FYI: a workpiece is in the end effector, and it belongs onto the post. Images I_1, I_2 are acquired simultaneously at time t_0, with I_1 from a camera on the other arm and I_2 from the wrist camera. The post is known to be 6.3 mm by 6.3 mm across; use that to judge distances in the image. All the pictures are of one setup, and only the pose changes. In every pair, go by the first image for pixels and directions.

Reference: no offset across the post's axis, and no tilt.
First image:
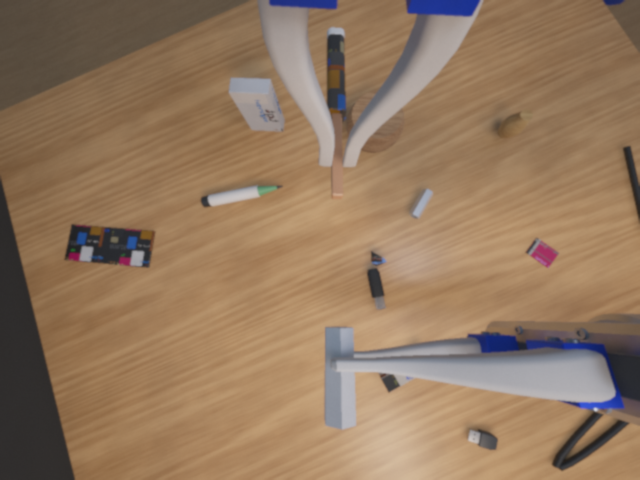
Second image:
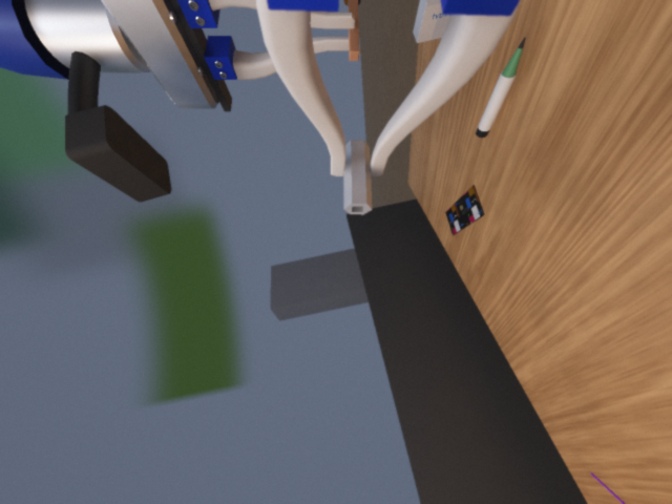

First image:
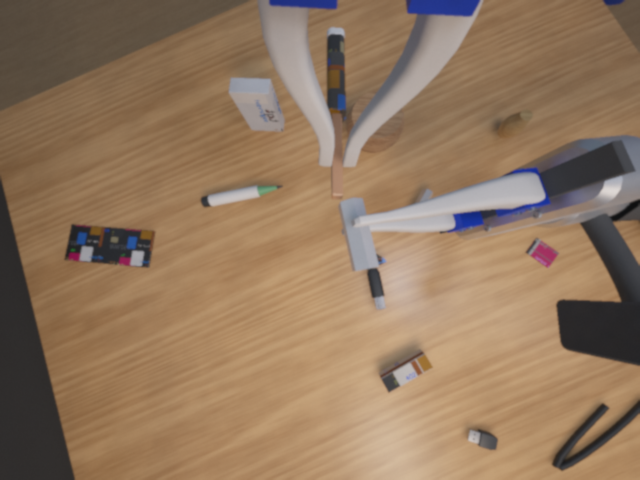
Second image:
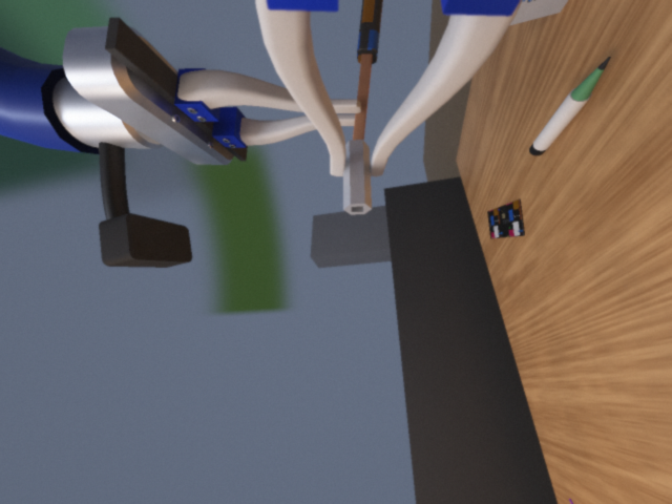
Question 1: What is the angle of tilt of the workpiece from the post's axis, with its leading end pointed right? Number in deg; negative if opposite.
-11
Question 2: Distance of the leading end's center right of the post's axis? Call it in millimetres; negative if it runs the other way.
7.2
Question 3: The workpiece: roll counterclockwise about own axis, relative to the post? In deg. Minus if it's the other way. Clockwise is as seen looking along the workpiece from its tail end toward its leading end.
-2
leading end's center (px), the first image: (349, 201)
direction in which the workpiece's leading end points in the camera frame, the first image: [-0.20, -0.97, 0.17]

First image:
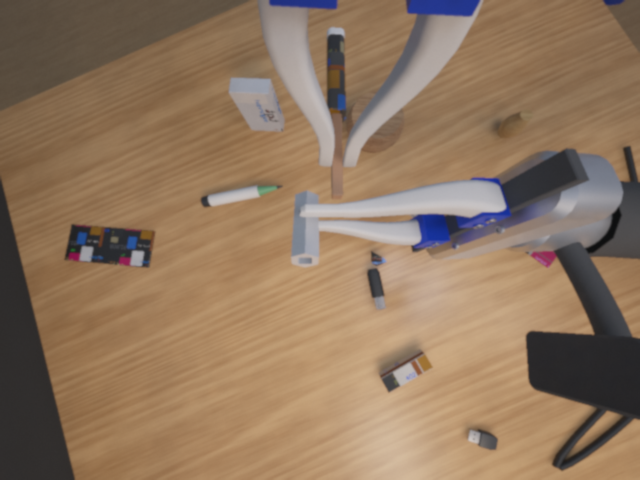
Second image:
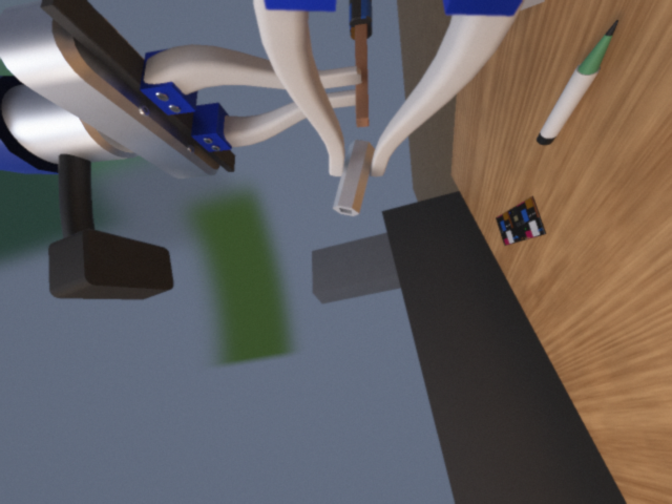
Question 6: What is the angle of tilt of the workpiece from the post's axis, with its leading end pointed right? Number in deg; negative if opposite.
-1
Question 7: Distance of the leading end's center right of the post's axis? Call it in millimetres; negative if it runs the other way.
-17.2
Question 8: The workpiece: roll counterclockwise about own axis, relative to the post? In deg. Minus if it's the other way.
-1
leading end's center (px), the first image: (306, 199)
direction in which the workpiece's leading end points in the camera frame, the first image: [-0.01, -0.84, 0.54]
